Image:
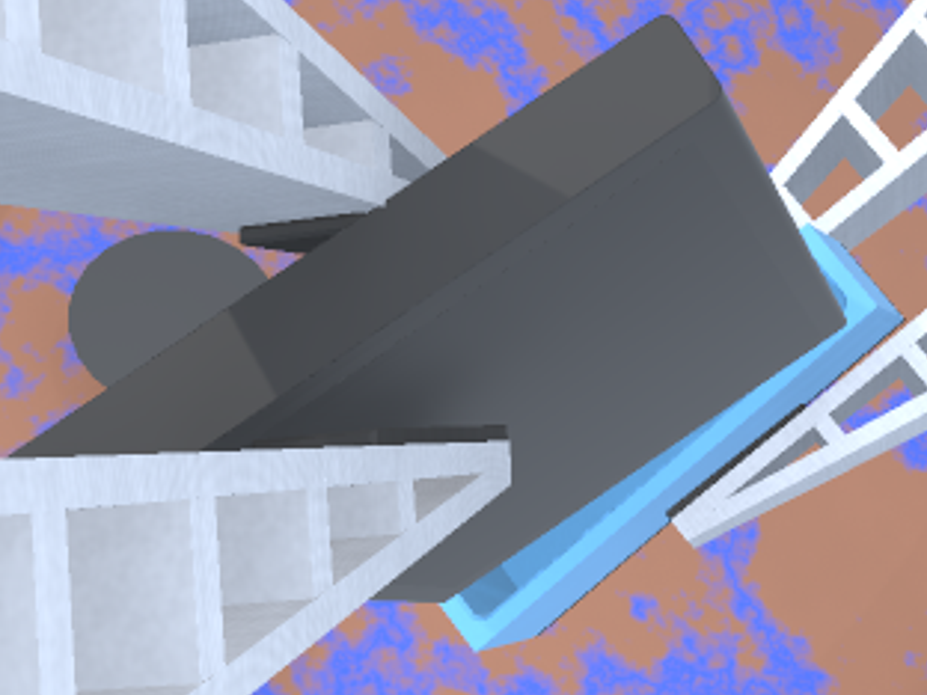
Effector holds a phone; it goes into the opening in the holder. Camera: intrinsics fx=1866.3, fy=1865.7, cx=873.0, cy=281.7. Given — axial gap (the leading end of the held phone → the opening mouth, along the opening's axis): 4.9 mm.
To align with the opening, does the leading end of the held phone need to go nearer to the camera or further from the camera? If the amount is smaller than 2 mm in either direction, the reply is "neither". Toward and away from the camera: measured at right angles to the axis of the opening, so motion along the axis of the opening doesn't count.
neither
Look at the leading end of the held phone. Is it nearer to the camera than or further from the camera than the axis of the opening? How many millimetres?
further, 0.1 mm
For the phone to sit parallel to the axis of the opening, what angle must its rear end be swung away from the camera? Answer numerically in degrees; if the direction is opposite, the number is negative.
6
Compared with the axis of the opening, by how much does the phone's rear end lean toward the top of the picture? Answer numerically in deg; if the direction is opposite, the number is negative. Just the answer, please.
5
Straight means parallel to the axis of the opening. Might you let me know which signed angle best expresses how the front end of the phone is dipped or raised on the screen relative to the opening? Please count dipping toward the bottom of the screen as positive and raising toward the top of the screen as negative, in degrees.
+5°
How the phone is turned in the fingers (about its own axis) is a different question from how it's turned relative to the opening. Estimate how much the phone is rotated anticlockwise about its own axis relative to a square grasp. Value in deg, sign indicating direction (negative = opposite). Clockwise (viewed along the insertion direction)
30
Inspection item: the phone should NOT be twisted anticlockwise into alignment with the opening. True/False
False
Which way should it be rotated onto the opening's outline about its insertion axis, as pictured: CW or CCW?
CCW
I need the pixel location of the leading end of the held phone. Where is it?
[628, 438]
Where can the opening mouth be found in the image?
[640, 438]
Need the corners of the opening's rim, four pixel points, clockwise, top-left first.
[438, 569], [804, 252], [847, 303], [478, 622]
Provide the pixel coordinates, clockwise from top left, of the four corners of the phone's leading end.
[406, 554], [815, 273], [850, 323], [438, 607]
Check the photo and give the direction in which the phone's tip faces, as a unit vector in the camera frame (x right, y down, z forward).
[0.07, 0.18, 0.98]
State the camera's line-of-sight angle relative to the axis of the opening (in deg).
17°
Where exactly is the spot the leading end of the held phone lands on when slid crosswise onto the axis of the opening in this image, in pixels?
[629, 437]
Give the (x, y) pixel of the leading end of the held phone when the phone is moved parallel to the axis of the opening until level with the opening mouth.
[639, 439]
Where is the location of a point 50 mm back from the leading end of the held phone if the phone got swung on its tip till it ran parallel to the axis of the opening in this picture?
[489, 431]
